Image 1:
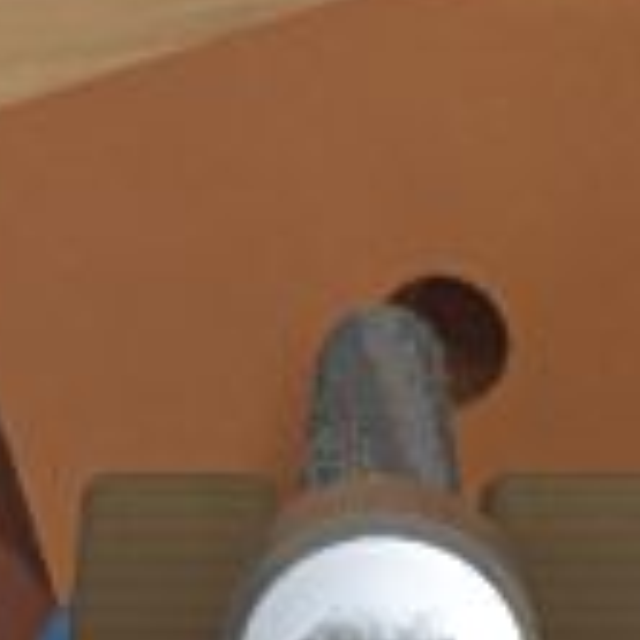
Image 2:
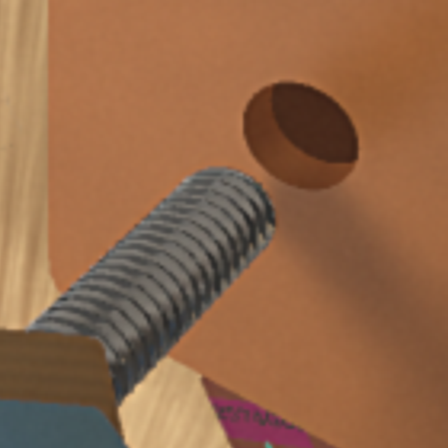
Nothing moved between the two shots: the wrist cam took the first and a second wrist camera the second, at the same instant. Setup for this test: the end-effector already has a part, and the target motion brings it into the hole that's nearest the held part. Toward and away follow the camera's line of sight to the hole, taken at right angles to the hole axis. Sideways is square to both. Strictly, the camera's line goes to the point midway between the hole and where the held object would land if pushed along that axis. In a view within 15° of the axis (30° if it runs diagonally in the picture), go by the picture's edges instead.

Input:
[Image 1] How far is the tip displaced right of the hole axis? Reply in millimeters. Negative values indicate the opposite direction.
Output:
-3.1
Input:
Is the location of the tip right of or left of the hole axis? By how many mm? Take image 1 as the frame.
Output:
3.1 mm left
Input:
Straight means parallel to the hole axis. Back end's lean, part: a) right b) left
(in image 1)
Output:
a
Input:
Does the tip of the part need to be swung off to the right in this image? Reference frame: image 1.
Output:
Yes.
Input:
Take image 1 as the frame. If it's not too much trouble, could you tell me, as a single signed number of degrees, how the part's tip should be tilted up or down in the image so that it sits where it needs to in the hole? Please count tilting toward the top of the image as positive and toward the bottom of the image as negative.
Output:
-4°
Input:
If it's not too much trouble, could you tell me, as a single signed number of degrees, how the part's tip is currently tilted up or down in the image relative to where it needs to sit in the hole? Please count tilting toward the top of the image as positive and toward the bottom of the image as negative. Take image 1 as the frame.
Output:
+4°
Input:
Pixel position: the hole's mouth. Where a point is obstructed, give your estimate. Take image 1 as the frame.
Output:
(439, 343)
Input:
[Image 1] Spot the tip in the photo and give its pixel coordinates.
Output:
(380, 363)
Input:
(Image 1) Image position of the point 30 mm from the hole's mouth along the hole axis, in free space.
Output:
(366, 422)
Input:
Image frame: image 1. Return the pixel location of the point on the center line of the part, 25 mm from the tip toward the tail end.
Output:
(380, 461)
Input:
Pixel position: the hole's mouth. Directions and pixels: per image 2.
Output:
(298, 137)
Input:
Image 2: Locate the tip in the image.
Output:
(226, 212)
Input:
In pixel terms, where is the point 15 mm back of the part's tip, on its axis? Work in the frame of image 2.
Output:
(145, 292)
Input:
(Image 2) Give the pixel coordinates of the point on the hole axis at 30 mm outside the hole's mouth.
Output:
(91, 325)
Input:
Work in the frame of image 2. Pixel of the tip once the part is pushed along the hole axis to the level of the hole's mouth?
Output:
(284, 159)
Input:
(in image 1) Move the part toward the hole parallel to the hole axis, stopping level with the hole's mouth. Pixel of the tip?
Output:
(401, 342)
